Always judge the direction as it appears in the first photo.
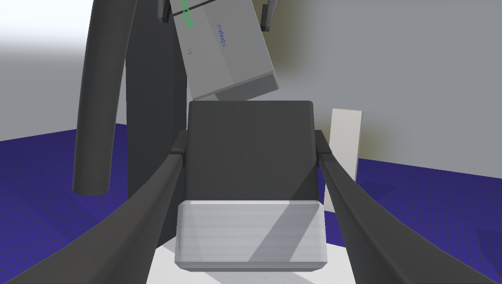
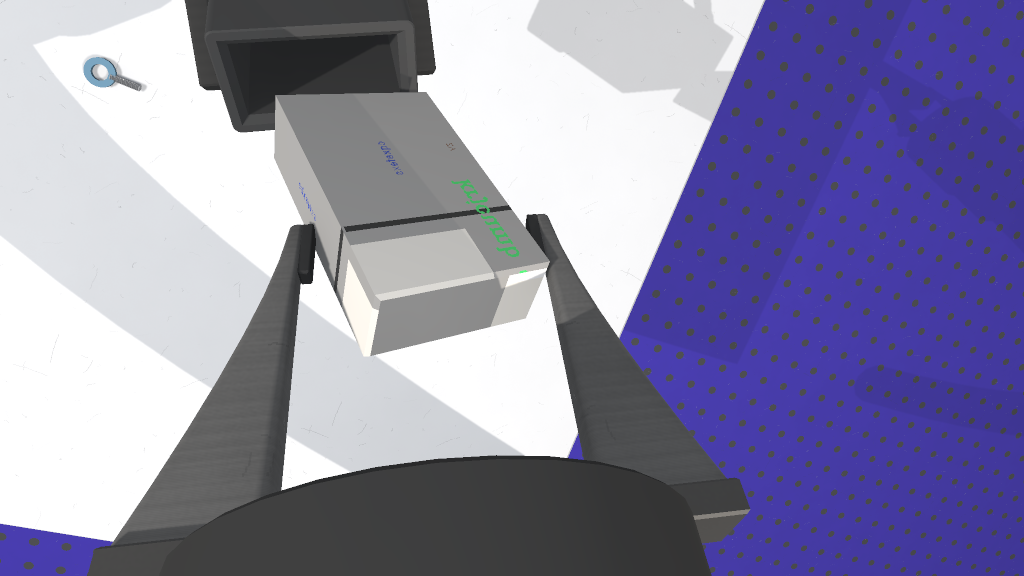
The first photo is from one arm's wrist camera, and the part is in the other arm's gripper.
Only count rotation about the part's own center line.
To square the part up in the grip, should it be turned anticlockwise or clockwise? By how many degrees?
13° clockwise
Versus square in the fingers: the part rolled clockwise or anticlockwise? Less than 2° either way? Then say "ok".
anticlockwise
